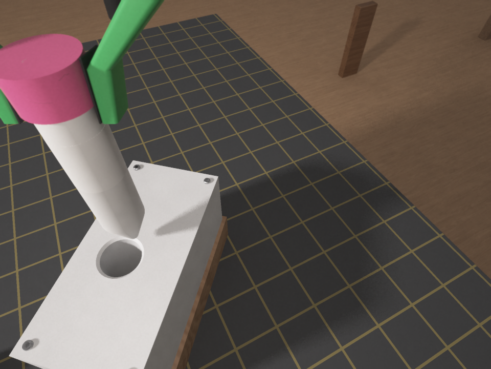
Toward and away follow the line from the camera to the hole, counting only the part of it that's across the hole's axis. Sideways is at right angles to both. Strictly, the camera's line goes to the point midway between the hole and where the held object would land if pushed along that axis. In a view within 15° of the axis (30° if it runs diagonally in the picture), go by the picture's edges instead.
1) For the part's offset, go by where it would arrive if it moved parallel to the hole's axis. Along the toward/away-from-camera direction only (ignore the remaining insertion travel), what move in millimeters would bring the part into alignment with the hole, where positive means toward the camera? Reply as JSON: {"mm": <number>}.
{"mm": 3}
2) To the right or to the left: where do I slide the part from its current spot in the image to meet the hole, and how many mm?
To the left, 11 mm
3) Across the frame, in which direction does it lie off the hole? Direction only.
right
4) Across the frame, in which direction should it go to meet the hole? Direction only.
left
